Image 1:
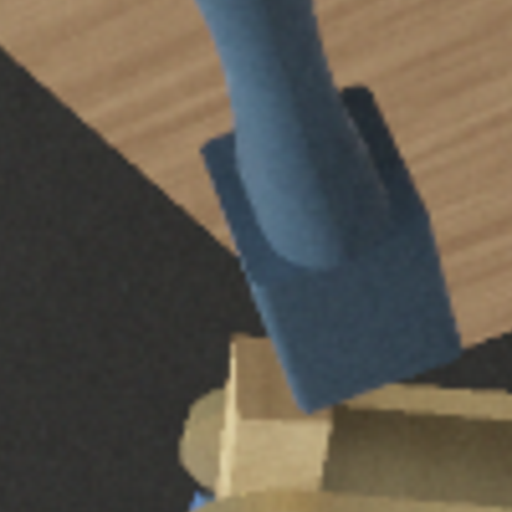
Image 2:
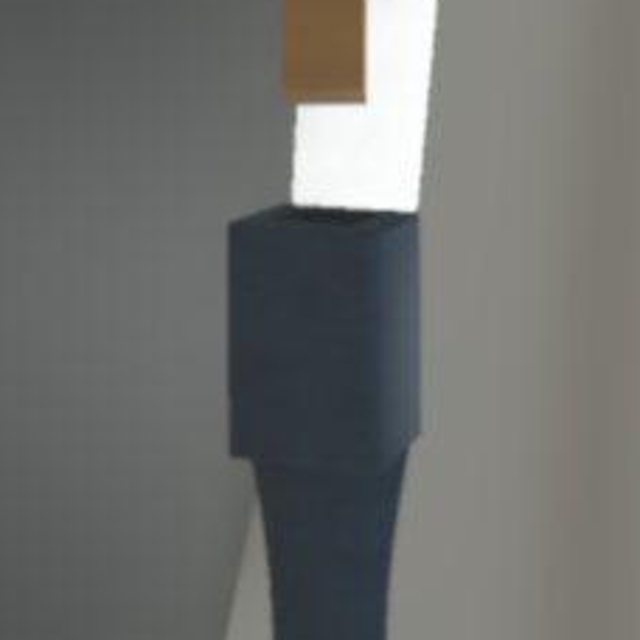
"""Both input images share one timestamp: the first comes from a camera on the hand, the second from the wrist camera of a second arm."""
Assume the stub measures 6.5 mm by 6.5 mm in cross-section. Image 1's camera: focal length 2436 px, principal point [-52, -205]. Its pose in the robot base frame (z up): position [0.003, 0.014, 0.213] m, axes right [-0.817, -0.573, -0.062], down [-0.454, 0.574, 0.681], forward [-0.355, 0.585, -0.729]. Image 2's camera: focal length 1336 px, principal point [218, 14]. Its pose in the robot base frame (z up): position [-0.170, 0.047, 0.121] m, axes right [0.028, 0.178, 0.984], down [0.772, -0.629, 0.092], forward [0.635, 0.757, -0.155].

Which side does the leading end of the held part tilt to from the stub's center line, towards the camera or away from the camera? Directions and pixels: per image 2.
Towards
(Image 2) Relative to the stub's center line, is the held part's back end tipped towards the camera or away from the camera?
Away
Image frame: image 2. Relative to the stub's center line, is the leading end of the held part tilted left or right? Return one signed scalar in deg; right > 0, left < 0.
-1
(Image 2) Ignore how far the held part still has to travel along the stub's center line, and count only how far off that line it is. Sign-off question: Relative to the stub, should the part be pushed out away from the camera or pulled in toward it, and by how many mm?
Out away from the camera, 4.2 mm
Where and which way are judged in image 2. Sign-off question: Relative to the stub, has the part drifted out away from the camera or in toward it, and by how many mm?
In toward the camera, 4.2 mm
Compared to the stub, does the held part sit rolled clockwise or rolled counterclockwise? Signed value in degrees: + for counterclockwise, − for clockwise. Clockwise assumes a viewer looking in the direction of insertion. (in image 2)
+17
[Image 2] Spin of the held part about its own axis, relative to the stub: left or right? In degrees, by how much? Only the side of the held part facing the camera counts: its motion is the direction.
17° left
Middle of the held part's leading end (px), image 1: [354, 315]
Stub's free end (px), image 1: [281, 378]
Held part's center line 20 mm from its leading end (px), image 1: [304, 157]
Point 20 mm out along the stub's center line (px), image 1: [302, 232]
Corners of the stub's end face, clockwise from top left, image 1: [233, 336], [325, 338], [330, 422], [237, 420]
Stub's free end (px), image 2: [325, 98]
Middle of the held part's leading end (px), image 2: [325, 216]
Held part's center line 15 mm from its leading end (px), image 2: [327, 416]
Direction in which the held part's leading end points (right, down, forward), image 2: [-0.01, -1.00, 0.00]
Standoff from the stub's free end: 9.7 mm
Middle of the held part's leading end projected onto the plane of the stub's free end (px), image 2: [325, 88]
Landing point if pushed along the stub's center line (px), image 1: [341, 383]
